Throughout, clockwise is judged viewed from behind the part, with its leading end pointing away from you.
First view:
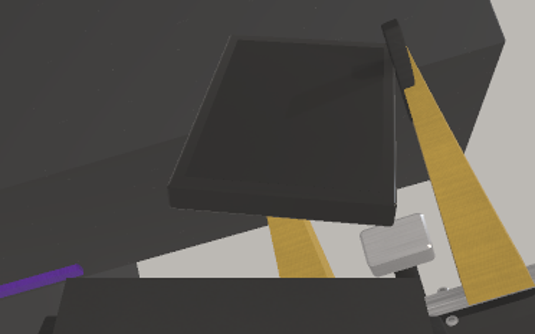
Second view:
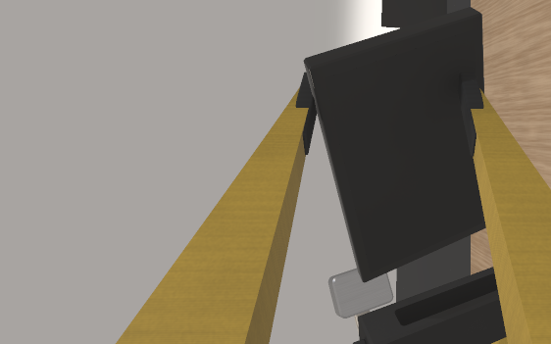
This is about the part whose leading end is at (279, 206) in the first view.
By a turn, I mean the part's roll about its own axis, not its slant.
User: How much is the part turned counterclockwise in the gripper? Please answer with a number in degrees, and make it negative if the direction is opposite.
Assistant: 24
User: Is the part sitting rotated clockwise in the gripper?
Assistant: no
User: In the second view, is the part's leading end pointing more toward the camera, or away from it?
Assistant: away
